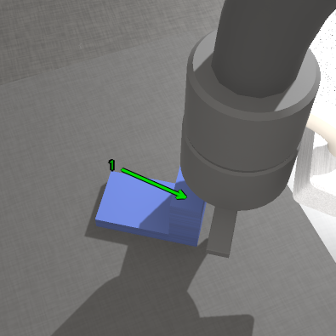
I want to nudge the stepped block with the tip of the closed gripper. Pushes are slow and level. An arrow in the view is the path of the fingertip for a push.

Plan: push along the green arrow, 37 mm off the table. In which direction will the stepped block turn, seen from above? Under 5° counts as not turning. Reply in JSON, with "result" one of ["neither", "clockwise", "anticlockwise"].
{"result": "neither"}

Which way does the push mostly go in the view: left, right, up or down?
right

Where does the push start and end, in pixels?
From (122, 169) to (184, 197)
